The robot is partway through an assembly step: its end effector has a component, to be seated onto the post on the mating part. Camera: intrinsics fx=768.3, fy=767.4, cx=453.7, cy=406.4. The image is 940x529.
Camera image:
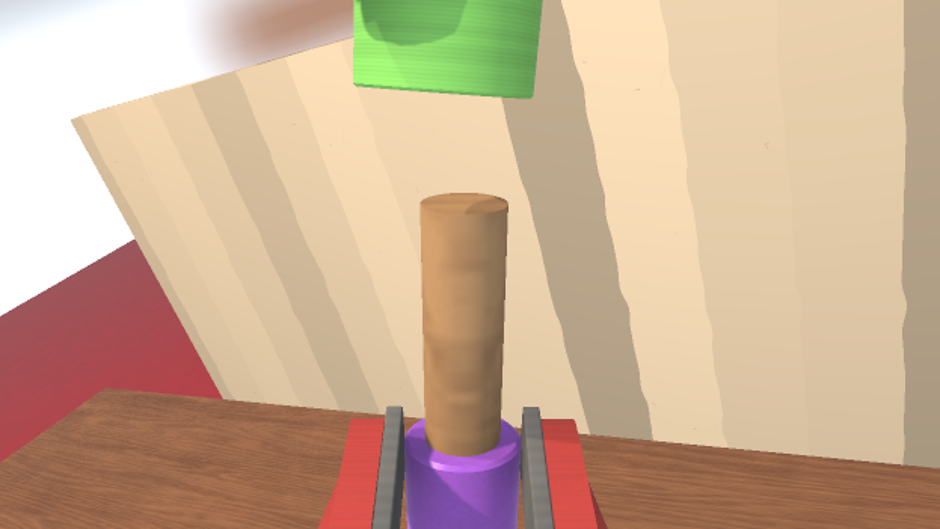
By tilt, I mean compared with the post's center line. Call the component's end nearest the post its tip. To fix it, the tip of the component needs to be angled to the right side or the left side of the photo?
It needs to be angled to the right side.

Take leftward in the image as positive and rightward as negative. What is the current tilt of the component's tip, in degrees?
4°

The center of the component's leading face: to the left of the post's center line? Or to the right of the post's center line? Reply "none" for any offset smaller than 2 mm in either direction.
Left

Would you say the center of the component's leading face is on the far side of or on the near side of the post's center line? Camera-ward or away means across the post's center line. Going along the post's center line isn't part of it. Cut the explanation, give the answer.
Near side

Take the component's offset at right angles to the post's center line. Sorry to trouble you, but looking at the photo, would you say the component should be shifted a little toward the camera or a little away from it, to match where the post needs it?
away

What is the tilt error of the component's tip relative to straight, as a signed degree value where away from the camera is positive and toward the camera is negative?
-6°

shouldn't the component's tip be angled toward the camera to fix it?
no
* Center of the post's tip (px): [464, 203]
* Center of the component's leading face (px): [443, 92]
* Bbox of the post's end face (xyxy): [420, 192, 508, 214]
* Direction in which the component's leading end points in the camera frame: [-0.07, 0.92, 0.38]
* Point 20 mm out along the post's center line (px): [465, 19]
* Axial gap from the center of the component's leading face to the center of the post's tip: 13.0 mm
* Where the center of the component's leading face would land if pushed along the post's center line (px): [444, 210]
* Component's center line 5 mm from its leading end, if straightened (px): [443, 42]
